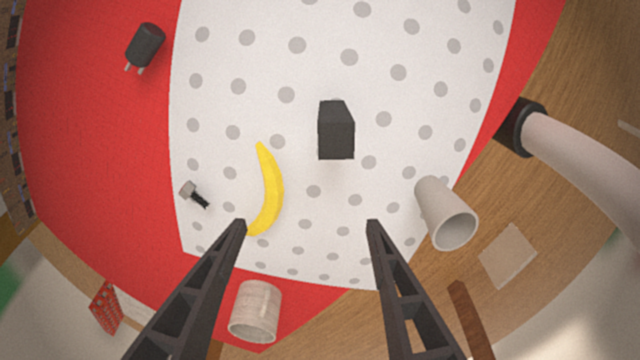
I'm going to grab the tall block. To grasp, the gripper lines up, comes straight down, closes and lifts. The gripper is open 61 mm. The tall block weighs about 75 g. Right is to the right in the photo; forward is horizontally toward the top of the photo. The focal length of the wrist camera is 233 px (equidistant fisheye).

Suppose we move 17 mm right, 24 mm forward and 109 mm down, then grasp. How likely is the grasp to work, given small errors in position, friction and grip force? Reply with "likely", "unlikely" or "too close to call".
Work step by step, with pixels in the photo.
Open fingertips: (297, 122) and (367, 122)
Their height above the table: 67 mm
Way in: clear.
The fingers overlap it by 36 mm from their tips.
Width at the pads: 26 mm
Once gripped, the pads press on it head-on.
Weight: about 75 g
Center of mass: (333, 123), 5 mm horizontally from the middle of where it's gripped
The pads can hold that.
Answer: likely
